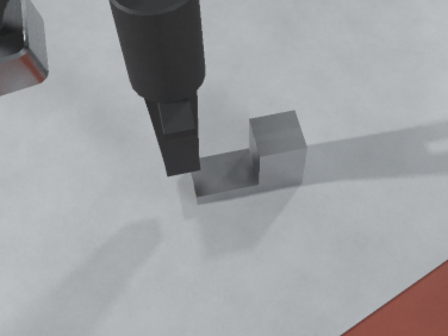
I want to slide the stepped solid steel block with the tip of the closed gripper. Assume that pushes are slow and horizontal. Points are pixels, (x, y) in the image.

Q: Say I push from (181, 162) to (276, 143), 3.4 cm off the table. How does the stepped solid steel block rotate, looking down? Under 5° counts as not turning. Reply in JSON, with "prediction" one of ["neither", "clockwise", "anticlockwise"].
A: {"prediction": "neither"}

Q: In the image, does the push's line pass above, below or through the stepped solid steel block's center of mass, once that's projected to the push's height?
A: Through it
